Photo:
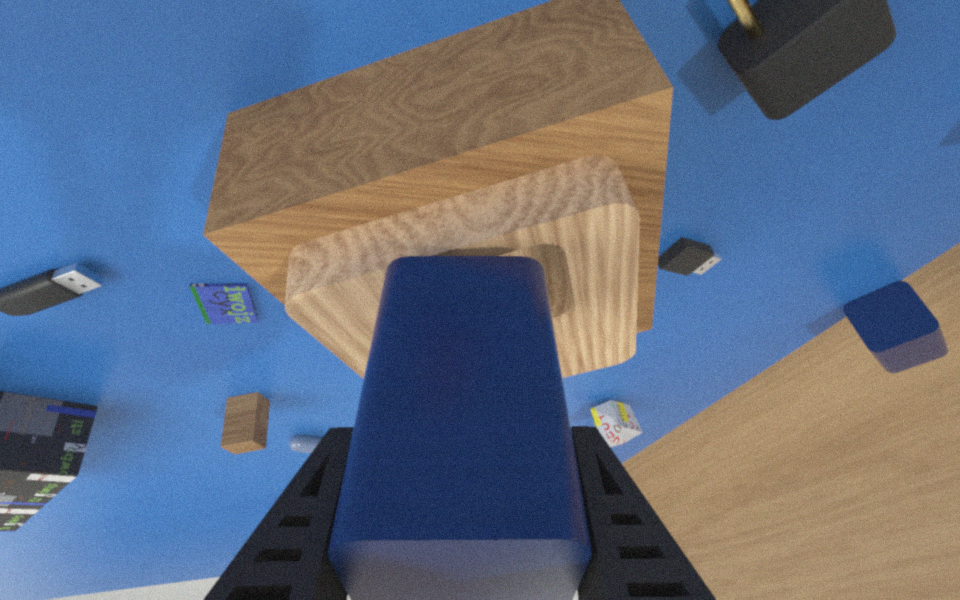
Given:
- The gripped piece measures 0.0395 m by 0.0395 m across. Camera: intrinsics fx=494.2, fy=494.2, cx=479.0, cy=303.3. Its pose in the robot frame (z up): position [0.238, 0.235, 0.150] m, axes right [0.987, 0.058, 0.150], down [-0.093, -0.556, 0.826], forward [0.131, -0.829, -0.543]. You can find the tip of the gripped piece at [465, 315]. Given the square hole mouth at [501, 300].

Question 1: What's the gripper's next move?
Swing the gripped piece's tail end 6.3 degrees to the right and 14.6 degrees away from the viewer, pivoting on its tip. Turn it 16.1 degrees anticlockwise, as seen from its tail end. Shift the gripped piece 10.6 mm to the right and 11.3 mm away from the viewer. Then guide it straight in.

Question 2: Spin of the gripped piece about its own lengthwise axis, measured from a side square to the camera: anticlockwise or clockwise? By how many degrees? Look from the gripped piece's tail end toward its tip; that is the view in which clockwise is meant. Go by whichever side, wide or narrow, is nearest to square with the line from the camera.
1.3 degrees anticlockwise

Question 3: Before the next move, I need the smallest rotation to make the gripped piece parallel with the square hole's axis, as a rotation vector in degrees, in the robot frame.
[13, 9, 0]

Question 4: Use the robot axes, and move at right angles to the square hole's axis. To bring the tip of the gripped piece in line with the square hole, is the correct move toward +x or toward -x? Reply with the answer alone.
+x

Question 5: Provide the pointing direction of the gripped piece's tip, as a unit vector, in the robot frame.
[0.15, -0.23, -0.96]

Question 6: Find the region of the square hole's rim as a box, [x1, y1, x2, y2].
[413, 240, 573, 346]

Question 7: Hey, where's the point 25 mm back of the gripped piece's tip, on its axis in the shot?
[464, 390]

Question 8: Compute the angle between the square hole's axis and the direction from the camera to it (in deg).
57.2

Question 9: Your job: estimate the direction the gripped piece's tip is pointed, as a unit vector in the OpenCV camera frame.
[-0.01, -0.68, 0.73]

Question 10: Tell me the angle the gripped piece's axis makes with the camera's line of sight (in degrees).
44.2

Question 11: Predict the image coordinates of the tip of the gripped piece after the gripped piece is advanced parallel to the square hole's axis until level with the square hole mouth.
[461, 285]

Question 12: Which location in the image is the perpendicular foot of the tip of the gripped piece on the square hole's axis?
[507, 328]

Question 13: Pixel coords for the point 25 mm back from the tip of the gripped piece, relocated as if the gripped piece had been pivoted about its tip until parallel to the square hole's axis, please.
[479, 402]
